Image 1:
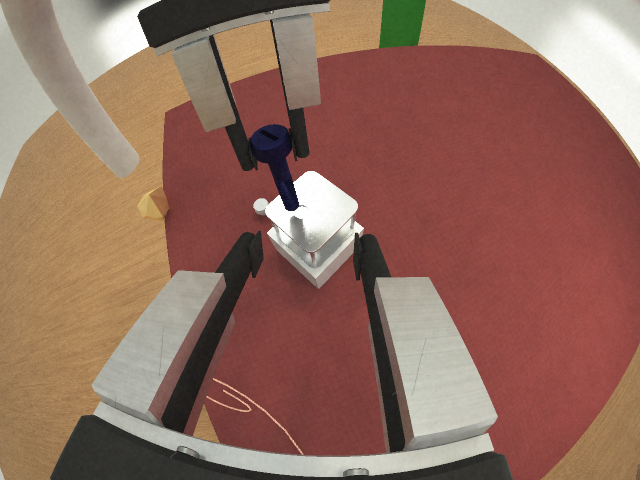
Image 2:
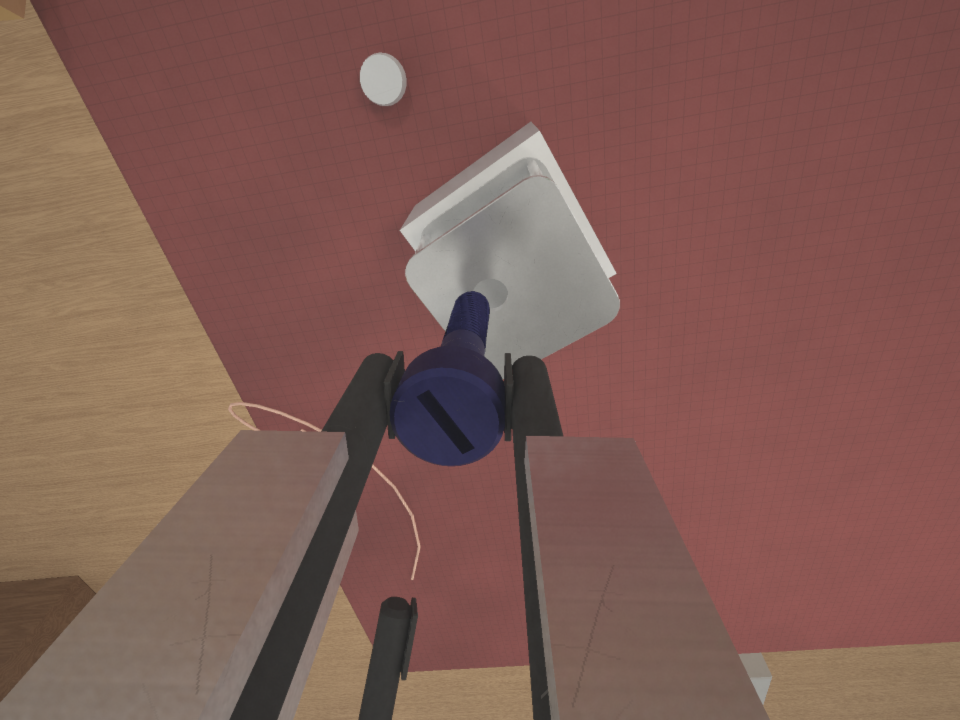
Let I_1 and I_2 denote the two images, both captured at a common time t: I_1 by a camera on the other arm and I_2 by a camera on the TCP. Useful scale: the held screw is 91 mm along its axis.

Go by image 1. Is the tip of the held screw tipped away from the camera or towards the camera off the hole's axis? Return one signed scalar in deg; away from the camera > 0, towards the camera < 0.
-6
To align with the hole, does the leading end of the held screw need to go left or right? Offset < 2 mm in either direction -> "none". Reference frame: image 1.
Right
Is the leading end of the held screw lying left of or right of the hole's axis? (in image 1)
Left
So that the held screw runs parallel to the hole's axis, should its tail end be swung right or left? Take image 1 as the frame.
Right
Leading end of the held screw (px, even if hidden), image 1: (292, 205)
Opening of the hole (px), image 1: (301, 211)
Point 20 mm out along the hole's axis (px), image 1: (299, 201)
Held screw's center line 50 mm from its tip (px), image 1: (280, 171)
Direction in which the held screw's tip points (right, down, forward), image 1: [0.11, 0.47, 0.88]
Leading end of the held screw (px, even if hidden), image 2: (472, 308)
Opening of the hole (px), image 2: (490, 295)
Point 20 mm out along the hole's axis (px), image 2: (490, 314)
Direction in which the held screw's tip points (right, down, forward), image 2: [0.06, -0.44, 0.90]
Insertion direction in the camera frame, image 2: [0.03, -0.53, 0.85]
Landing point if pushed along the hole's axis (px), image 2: (473, 294)
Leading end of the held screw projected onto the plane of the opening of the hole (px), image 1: (294, 212)
